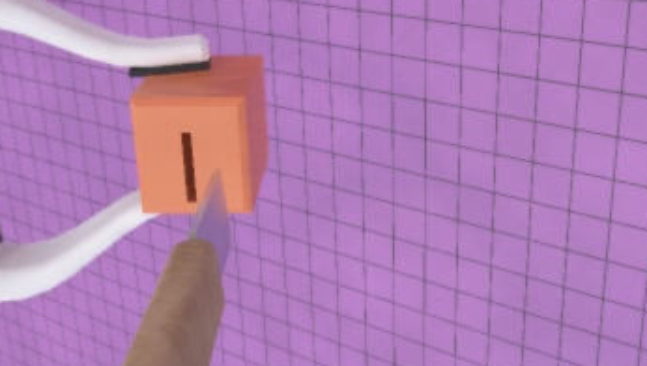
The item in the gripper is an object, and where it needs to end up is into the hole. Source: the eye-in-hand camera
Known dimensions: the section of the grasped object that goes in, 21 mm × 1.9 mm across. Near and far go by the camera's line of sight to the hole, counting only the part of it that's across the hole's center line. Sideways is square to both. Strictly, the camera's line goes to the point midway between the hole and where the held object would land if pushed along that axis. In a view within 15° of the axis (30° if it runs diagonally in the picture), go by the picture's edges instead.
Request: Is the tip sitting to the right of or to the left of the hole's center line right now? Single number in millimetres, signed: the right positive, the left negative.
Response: 12.7
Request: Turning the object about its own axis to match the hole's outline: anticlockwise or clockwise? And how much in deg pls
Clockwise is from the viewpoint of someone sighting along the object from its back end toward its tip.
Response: Clockwise, 5 deg
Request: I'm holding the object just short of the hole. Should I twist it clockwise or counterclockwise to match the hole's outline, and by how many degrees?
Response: Clockwise, 5 degrees.
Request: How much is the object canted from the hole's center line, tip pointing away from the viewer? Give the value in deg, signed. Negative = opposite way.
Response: 4
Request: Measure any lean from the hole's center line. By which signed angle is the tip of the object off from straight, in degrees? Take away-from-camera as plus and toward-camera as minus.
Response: +4°
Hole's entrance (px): x=189, y=168
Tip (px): x=224, y=201
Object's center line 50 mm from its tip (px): x=199, y=276
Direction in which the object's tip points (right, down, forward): [-0.05, -0.34, 0.94]
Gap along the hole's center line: 16.6 mm
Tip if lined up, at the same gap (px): x=178, y=190
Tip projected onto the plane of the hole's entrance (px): x=232, y=179
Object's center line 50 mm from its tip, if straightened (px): x=192, y=288
